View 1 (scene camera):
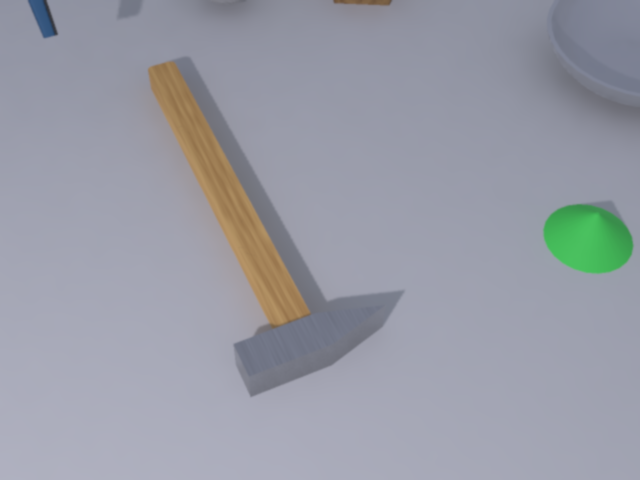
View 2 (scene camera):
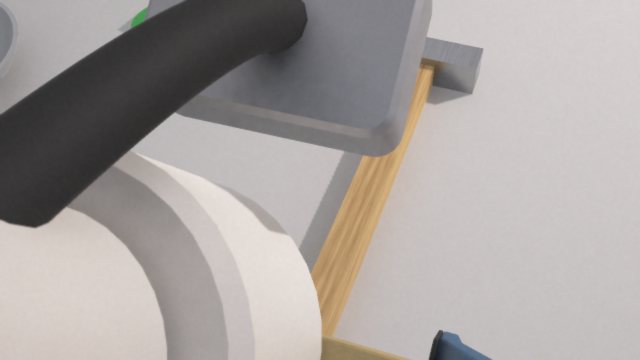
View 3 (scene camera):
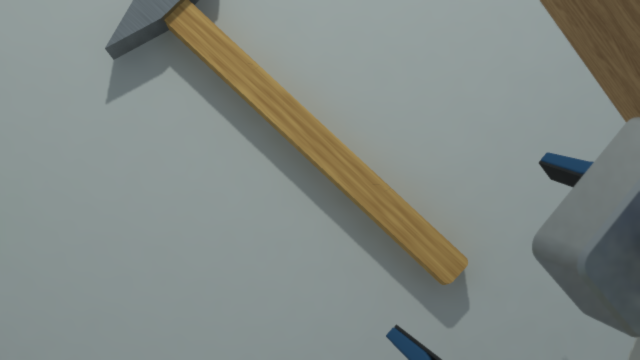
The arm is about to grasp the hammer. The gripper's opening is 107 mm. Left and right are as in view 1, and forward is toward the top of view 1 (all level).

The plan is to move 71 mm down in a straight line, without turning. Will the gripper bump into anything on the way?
Yes.
